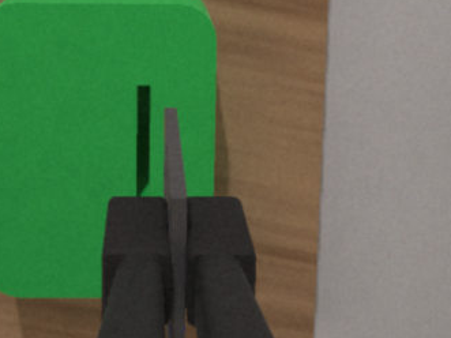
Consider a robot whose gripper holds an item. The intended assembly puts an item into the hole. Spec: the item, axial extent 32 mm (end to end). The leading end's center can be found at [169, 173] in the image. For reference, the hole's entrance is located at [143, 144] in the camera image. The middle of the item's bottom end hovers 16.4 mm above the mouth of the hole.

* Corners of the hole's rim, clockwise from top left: [136, 84], [150, 85], [149, 202], [136, 202]
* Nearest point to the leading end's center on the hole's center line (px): [142, 182]
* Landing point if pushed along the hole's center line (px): [167, 136]
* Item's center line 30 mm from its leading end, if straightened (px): [176, 274]
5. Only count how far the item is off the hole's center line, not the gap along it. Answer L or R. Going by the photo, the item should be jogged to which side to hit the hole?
L
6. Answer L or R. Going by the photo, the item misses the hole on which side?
R
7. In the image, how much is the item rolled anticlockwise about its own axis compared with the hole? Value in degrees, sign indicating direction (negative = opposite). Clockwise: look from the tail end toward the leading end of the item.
0
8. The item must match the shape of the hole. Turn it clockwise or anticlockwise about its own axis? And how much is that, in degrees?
0°
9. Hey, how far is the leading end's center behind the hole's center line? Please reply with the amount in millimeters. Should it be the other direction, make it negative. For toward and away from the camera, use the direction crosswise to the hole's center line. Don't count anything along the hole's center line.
-1.5
